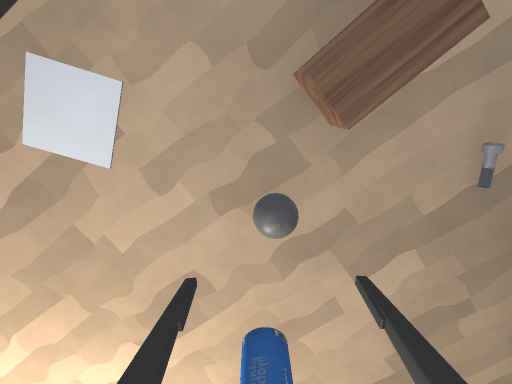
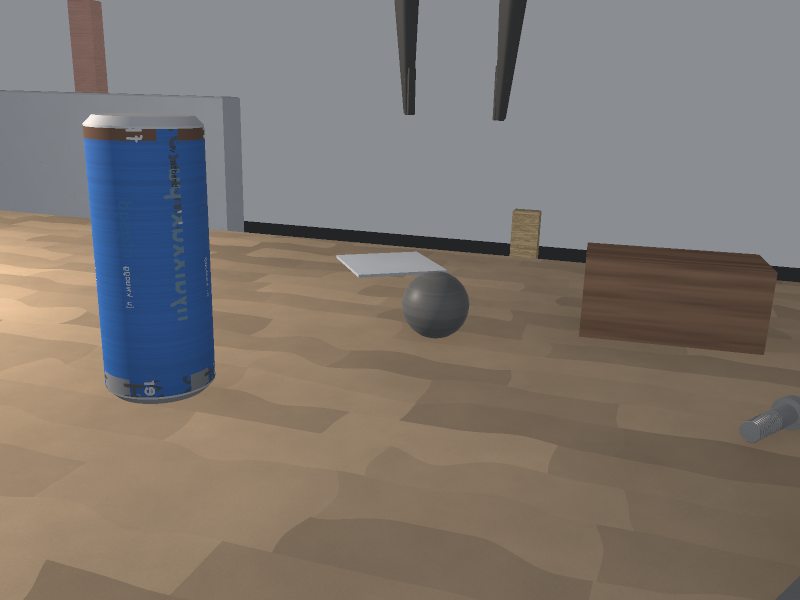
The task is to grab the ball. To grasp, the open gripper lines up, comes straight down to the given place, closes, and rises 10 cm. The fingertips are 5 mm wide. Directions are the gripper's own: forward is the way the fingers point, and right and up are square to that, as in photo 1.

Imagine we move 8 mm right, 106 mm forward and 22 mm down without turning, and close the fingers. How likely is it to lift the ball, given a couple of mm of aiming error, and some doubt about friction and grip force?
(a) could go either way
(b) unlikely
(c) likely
a

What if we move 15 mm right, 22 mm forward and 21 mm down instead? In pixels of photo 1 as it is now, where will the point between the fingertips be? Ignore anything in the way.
[297, 287]

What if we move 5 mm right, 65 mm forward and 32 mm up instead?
[276, 182]

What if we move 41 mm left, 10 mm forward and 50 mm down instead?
[204, 343]
